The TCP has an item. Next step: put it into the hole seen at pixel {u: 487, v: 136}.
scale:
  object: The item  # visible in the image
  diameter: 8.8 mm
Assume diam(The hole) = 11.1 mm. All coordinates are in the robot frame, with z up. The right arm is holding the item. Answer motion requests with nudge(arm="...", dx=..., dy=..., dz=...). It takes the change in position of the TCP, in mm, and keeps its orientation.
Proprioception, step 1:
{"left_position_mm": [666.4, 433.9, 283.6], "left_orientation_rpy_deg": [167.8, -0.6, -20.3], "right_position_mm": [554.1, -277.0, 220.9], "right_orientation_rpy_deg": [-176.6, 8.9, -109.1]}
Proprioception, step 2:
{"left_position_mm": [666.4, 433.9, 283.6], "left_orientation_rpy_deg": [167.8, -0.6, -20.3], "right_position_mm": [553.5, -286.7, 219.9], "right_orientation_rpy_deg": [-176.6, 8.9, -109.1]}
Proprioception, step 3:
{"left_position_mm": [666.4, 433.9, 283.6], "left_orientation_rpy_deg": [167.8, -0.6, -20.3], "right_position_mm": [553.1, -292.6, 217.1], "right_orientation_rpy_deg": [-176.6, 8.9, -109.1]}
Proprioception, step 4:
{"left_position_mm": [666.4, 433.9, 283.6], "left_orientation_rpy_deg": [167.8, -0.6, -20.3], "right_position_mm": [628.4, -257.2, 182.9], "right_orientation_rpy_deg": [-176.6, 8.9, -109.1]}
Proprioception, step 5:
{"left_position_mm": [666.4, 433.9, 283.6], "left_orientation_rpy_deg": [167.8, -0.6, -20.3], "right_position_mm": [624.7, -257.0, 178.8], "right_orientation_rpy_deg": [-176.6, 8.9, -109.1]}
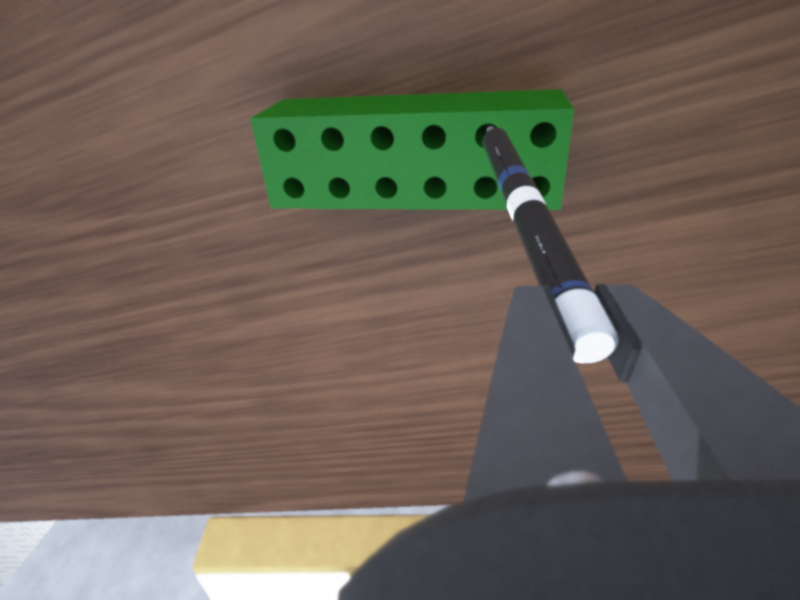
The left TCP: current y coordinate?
433.9 mm
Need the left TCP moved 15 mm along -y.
nudge(arm="left", dx=0.0, dy=-15.0, dz=0.0)
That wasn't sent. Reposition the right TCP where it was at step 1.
nudge(arm="right", dx=-70.6, dy=-20.0, dz=42.1)
